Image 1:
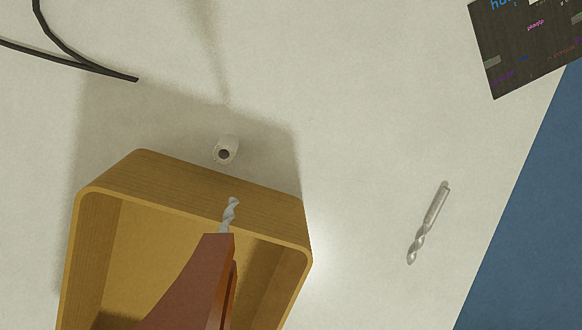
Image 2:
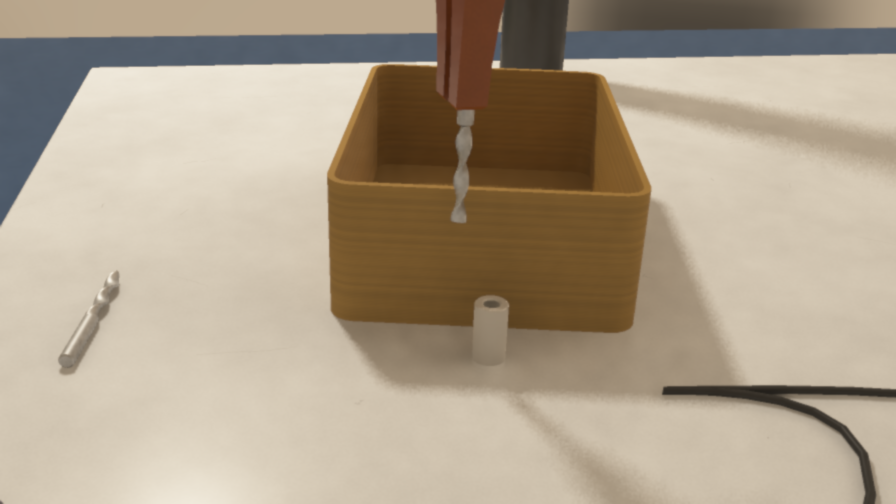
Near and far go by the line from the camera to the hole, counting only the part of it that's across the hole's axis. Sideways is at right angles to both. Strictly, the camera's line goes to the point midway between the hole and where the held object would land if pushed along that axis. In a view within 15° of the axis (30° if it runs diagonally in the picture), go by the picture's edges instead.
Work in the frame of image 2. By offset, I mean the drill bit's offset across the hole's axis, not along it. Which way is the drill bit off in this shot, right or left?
It's off to the left.
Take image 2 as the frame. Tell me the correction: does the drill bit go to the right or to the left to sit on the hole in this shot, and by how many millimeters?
To the right, 12.0 millimeters
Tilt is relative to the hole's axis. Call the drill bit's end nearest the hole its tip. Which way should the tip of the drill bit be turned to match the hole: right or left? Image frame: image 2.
Right
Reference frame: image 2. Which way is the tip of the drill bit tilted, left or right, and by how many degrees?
Left, 1.6 degrees
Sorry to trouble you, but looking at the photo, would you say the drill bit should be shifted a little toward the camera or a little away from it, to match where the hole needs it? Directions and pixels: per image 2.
toward
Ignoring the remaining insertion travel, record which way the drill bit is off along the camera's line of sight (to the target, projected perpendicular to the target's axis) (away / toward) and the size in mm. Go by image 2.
Away, 10.3 mm
